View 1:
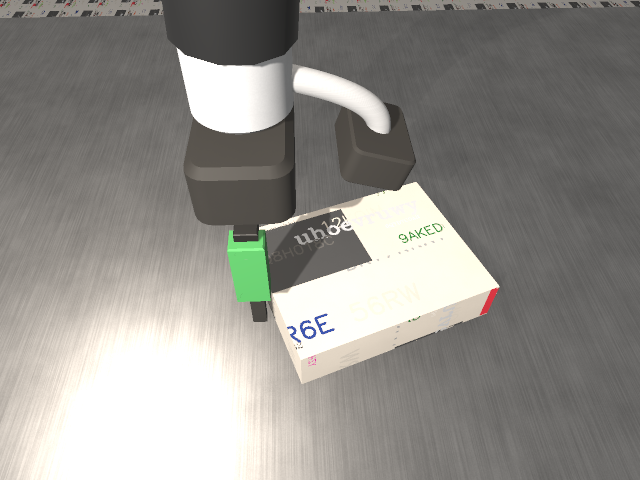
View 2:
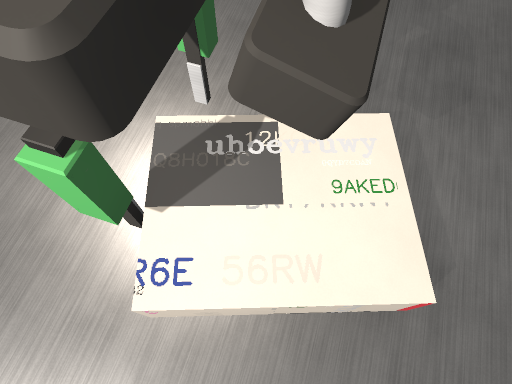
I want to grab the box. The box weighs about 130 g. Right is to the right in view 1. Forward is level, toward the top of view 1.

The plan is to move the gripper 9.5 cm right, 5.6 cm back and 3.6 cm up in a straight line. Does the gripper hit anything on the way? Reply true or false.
true
